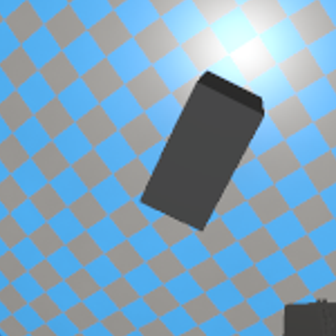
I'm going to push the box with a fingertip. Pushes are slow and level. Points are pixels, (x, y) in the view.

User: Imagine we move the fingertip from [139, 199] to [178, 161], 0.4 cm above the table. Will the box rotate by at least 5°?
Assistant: No.
